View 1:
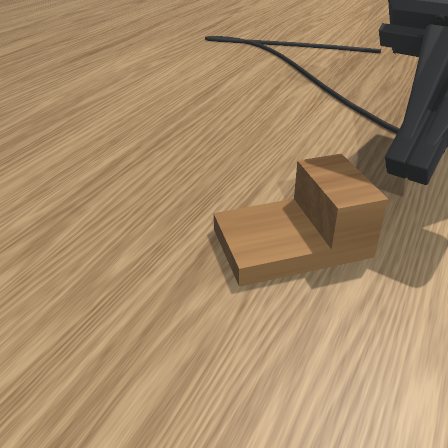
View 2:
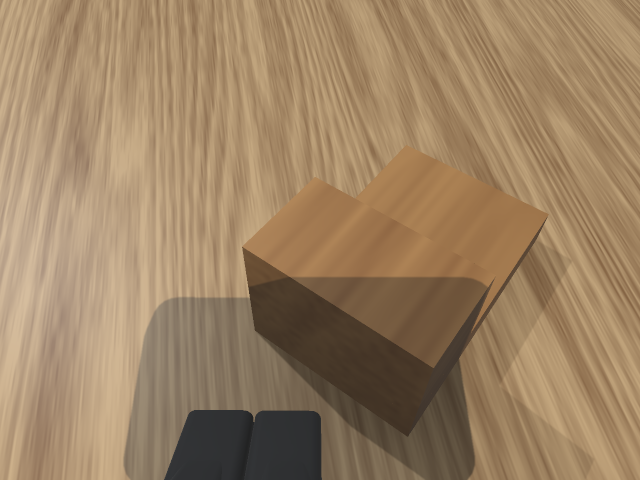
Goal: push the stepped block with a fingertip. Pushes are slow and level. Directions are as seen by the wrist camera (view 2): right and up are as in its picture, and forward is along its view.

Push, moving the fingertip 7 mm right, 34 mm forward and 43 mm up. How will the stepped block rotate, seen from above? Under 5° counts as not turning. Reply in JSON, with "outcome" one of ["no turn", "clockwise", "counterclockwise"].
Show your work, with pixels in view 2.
The push goes from (255, 455) to (300, 215).
In view 2, it goes mostly up.
The center of mass is at (390, 278). Projected to the push's height, it's at (397, 240).
The push's line passes left of the center of mass.
Pushing up, left of the center of mass, turns it clockwise.
Answer: {"outcome": "clockwise"}

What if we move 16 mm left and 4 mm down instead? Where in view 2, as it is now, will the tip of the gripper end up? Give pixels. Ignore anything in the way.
(165, 477)
